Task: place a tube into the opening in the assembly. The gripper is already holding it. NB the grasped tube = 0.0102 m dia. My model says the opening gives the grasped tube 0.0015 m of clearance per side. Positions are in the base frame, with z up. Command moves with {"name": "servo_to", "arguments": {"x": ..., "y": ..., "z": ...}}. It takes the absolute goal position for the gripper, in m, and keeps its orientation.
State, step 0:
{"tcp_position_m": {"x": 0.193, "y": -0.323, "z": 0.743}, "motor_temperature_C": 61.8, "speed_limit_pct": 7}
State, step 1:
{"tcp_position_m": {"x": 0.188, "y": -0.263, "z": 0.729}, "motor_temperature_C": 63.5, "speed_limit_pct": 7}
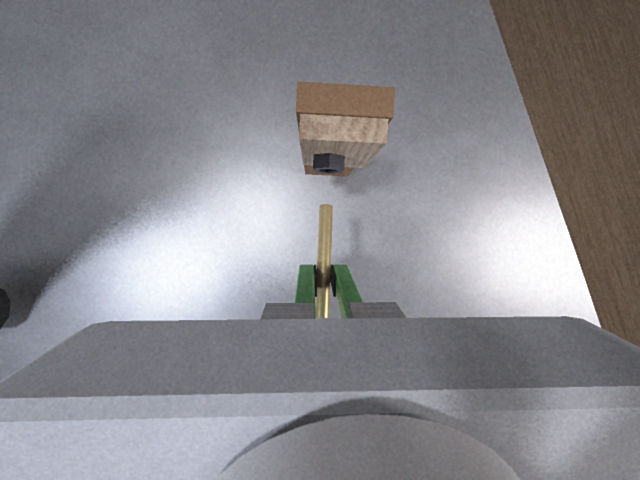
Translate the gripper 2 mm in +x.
{"name": "servo_to", "arguments": {"x": 0.190, "y": -0.263, "z": 0.729}}

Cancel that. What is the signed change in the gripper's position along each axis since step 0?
{"x": -0.005, "y": 0.060, "z": -0.014}
